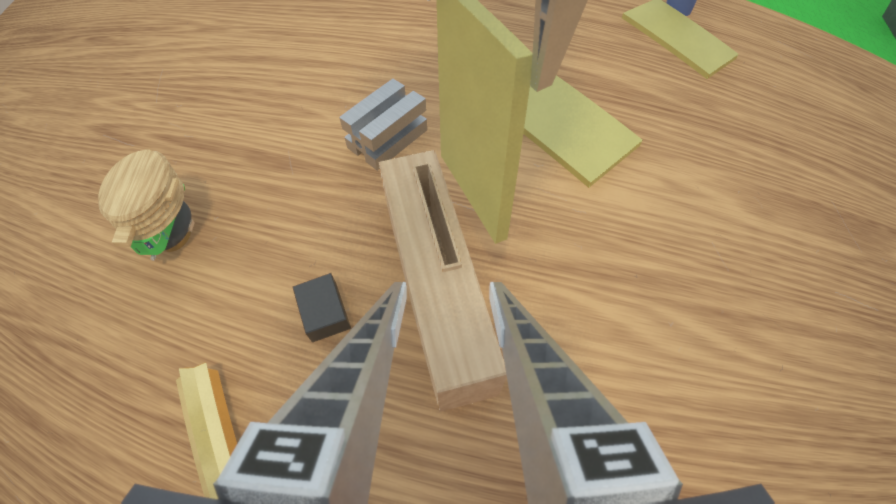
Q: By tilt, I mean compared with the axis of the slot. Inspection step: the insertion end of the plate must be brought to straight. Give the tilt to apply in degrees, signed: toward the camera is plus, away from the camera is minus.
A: -3.9°
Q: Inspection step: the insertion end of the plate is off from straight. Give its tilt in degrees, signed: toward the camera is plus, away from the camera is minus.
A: 3.9°
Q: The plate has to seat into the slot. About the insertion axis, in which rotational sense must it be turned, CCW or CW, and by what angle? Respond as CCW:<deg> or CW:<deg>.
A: CW:9.7
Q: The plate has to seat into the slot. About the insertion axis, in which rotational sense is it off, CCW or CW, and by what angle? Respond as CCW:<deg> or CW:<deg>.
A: CCW:9.7
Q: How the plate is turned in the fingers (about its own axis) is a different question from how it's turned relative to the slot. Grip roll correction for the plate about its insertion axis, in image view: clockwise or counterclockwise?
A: counterclockwise
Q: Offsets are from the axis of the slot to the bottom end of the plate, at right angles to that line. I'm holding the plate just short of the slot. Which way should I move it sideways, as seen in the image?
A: Left.
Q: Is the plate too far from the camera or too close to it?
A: Too far from the camera, by 3 mm.
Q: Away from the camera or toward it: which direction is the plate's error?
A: Away from the camera.
